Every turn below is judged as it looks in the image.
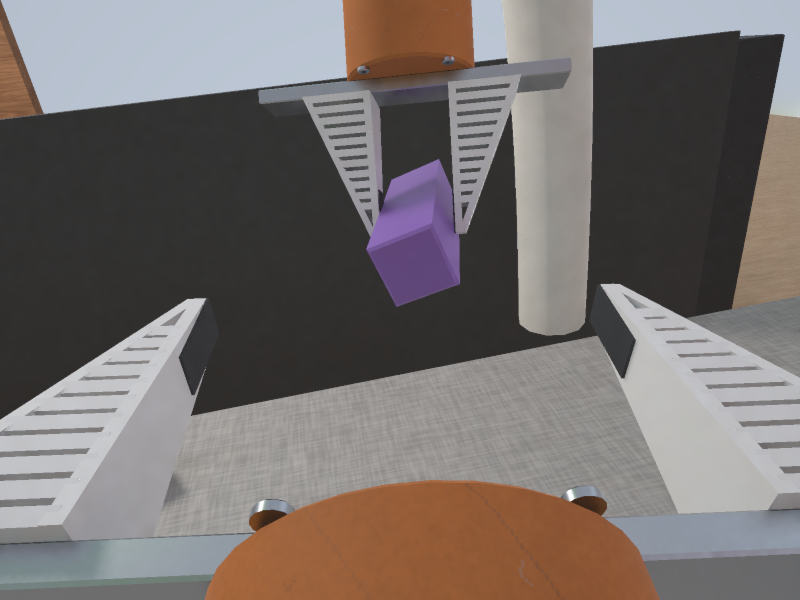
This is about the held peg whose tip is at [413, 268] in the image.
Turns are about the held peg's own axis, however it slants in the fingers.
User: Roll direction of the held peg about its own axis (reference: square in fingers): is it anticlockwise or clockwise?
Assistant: anticlockwise
